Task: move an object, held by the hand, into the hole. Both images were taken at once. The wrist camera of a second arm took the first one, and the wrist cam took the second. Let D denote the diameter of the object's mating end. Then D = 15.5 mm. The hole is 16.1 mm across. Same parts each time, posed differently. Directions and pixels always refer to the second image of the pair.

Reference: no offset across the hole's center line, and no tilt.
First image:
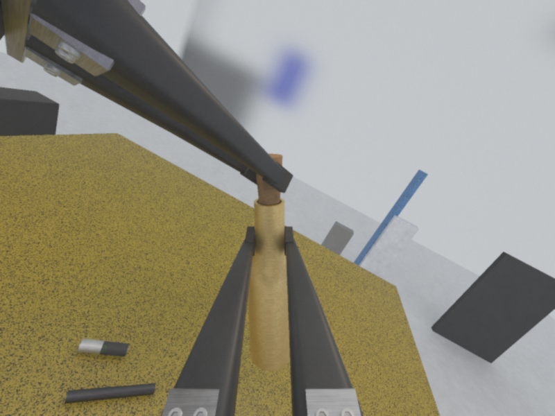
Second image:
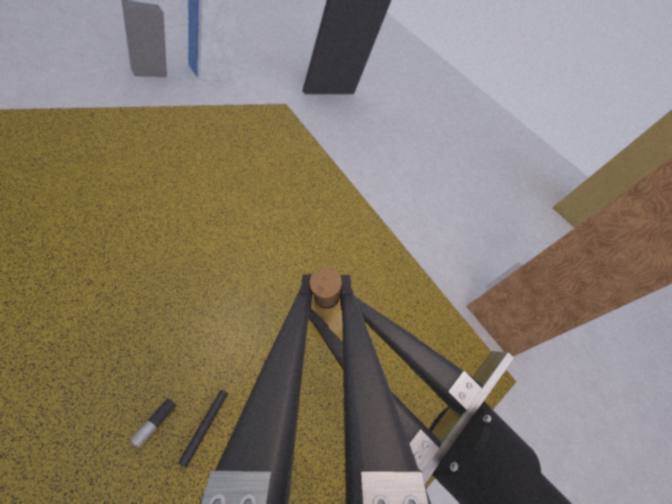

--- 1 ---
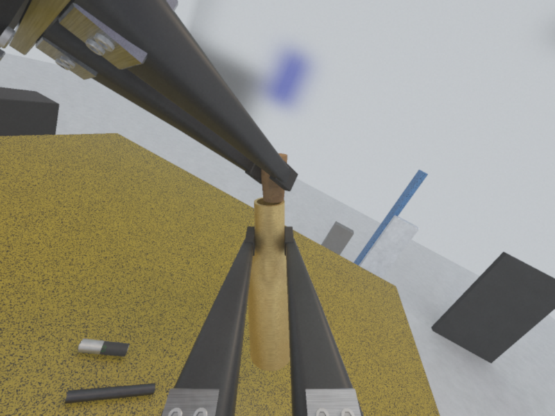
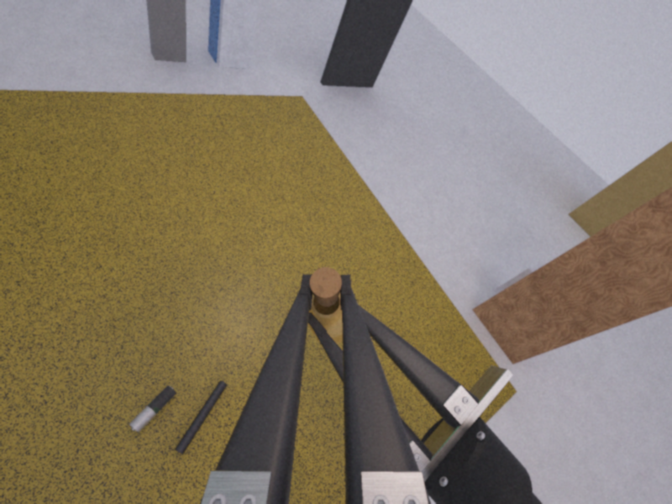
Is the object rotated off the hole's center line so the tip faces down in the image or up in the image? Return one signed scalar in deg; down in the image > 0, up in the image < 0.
1
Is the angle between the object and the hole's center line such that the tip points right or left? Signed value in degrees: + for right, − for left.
0
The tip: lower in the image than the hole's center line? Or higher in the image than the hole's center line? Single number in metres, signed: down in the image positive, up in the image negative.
-0.0036

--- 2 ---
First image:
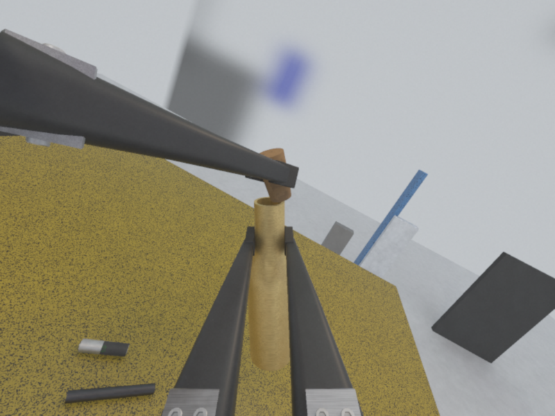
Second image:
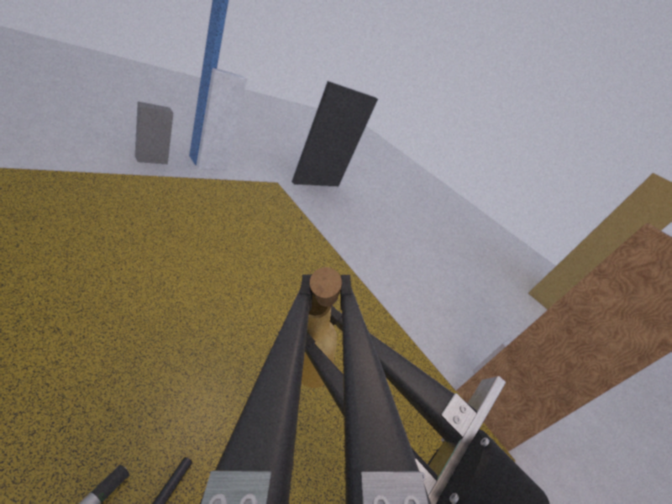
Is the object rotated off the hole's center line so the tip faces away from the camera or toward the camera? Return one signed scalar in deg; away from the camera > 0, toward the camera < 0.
16
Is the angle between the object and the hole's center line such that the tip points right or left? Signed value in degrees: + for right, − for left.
3
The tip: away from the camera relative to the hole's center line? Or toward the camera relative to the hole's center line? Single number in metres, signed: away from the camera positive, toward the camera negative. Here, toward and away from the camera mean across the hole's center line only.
0.0036

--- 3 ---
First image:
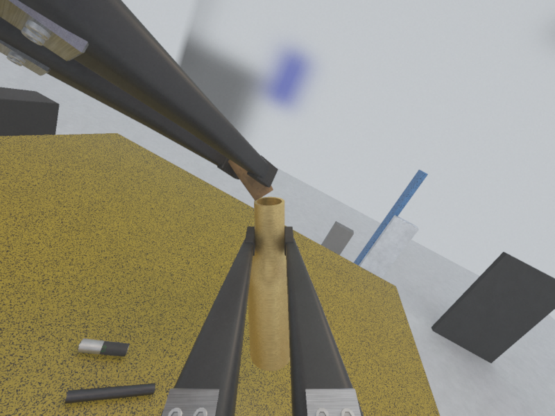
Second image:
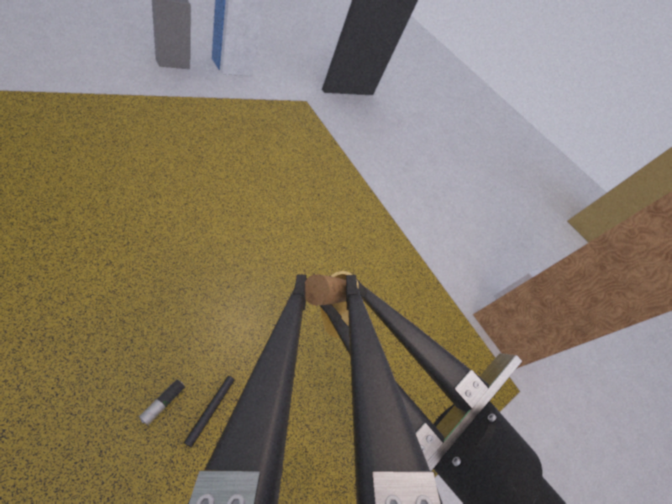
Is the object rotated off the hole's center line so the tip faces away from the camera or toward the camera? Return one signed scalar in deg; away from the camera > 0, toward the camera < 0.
16
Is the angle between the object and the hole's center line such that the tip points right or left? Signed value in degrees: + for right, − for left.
29
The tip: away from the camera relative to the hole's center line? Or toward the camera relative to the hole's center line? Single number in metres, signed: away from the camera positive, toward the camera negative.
-0.0042
